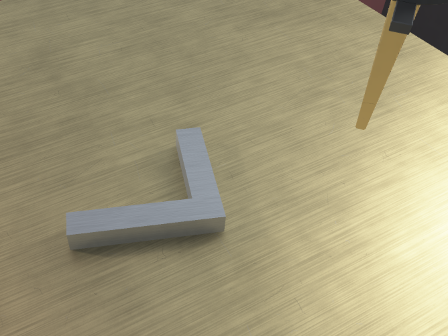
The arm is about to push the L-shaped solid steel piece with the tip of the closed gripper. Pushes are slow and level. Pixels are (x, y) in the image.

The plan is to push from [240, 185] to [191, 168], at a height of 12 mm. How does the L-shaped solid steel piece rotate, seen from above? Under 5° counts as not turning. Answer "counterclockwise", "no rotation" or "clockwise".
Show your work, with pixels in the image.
In the image, it goes mostly left.
The center of mass is at [168, 198].
The push's line passes above the center of mass.
Pushing left, above the center of mass, turns it counterclockwise.
Answer: counterclockwise
